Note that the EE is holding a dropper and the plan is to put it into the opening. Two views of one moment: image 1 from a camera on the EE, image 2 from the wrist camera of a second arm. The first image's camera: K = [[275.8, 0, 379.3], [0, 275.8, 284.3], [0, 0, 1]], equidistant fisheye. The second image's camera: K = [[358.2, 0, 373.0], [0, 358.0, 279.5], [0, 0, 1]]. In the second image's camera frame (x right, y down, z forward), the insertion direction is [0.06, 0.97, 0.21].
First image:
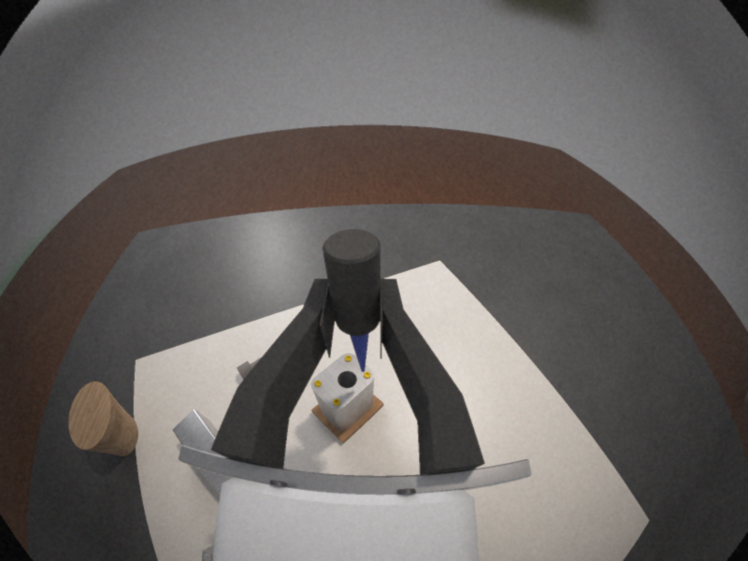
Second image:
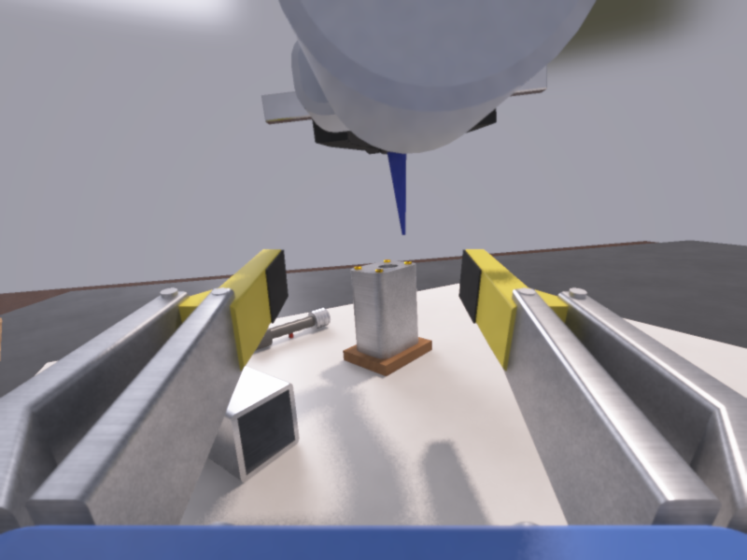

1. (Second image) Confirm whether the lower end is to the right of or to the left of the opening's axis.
right
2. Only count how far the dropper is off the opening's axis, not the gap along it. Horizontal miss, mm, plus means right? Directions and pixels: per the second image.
11.1 mm
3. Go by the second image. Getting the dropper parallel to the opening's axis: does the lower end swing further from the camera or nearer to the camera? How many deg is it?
0°
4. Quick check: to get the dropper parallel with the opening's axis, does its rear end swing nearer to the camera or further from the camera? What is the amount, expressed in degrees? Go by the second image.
0°
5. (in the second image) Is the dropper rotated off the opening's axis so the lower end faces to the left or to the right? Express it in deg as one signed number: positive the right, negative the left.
2
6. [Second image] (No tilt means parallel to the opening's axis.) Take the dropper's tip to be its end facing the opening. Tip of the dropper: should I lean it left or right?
Left.
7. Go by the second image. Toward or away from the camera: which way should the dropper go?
Away from the camera
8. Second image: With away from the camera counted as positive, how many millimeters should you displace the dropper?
2.6 mm
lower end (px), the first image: (363, 370)
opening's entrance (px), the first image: (347, 379)
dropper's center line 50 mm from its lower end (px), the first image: (357, 319)
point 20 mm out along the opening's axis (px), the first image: (345, 365)
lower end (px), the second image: (403, 234)
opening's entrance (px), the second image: (388, 266)
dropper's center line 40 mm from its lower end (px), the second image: (398, 169)
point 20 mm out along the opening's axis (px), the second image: (386, 235)
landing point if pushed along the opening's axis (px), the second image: (405, 266)
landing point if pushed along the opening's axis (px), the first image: (363, 384)
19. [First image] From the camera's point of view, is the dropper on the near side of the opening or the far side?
The near side.
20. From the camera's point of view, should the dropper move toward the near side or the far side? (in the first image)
Toward the far side.
